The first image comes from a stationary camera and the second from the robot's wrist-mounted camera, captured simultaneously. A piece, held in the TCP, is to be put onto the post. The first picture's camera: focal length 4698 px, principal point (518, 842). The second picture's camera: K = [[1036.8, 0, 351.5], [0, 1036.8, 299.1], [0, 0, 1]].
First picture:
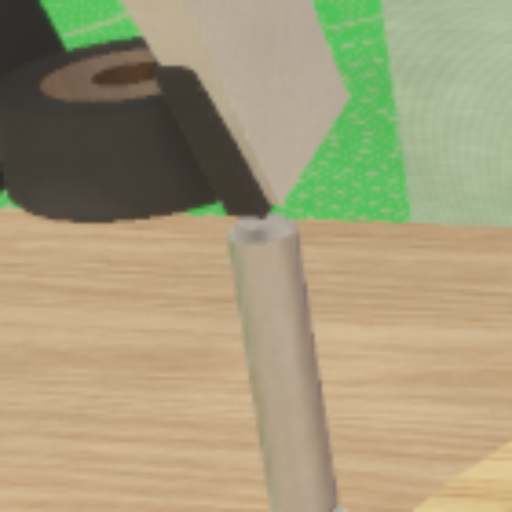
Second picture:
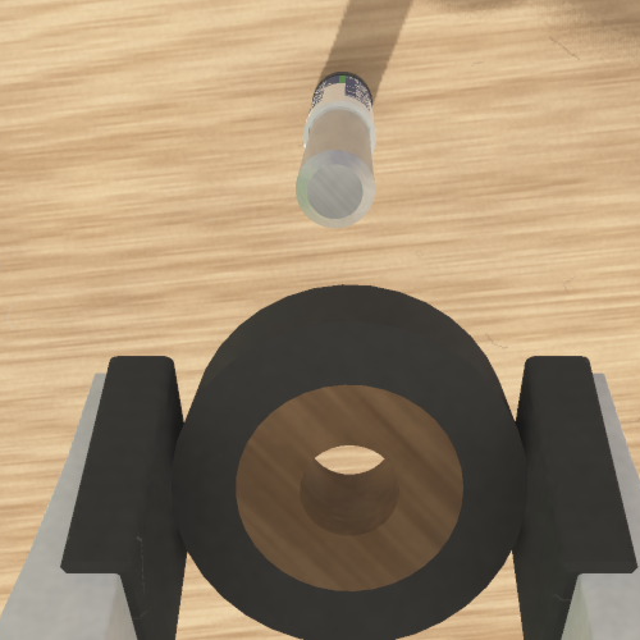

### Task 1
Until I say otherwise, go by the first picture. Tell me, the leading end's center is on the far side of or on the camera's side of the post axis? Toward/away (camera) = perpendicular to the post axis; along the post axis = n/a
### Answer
Camera's side
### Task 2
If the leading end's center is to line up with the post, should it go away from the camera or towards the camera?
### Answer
Away
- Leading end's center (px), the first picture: (146, 180)
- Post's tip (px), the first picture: (260, 221)
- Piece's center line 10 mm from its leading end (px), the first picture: (131, 85)
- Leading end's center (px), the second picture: (349, 434)
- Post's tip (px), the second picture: (335, 191)
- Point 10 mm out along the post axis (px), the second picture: (333, 215)
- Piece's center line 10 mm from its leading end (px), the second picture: (349, 484)
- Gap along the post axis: 11.4 mm
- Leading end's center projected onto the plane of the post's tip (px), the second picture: (350, 386)
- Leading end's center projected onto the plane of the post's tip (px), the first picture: (163, 285)
